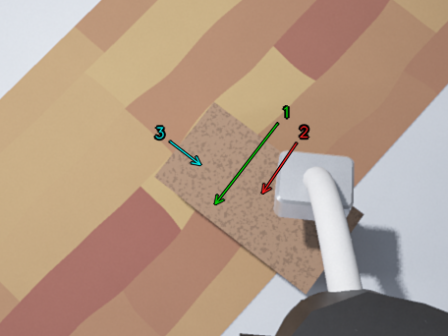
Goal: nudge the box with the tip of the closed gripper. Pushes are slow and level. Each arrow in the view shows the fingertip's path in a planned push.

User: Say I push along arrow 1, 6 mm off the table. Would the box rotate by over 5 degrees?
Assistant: Yes.
